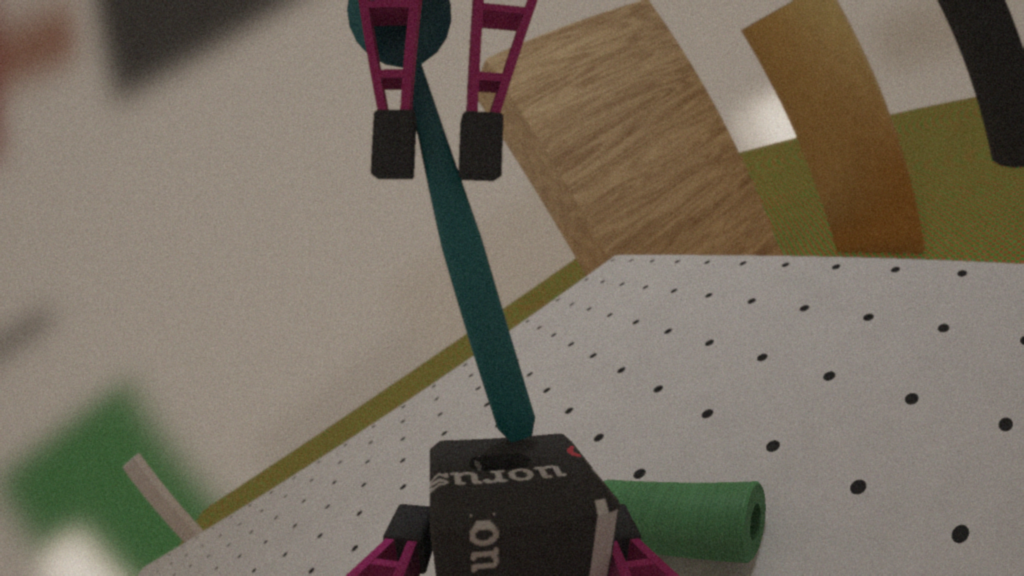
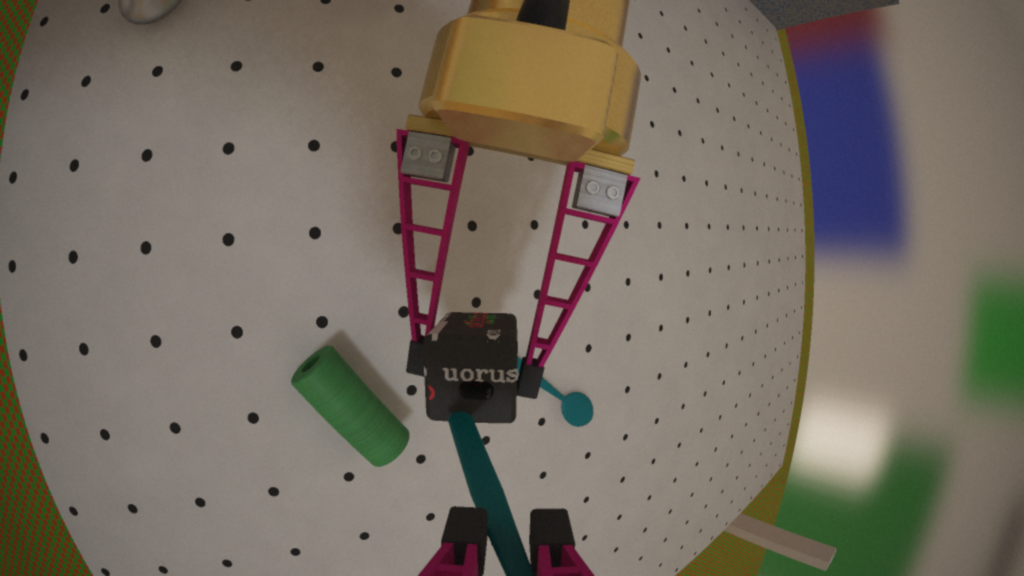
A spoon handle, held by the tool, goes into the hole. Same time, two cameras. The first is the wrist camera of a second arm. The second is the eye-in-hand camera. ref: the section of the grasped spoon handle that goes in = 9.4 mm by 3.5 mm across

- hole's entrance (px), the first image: [500, 462]
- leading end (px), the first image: [521, 437]
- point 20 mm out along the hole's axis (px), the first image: [500, 373]
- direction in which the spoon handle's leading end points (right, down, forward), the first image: [0.28, 0.96, 0.03]
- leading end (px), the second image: [458, 414]
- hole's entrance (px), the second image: [476, 390]
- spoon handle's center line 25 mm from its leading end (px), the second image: [471, 449]
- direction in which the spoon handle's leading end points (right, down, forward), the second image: [-0.28, -0.18, 0.94]
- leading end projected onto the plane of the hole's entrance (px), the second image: [459, 413]
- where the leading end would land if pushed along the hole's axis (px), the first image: [521, 441]
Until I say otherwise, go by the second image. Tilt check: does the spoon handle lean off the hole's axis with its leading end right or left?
left
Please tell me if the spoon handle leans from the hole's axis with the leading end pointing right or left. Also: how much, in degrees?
17.0° left
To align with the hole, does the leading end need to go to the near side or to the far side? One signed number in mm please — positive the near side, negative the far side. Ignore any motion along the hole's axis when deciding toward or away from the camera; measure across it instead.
11.0
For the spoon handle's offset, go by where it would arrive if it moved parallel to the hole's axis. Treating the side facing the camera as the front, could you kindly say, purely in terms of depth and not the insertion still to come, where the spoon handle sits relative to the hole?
Behind it
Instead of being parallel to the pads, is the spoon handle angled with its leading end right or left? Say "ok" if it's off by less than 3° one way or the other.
left
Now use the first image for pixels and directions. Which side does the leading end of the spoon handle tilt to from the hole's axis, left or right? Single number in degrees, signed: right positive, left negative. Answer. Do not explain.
17.0
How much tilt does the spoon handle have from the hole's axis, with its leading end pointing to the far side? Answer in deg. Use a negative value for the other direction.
-1.3
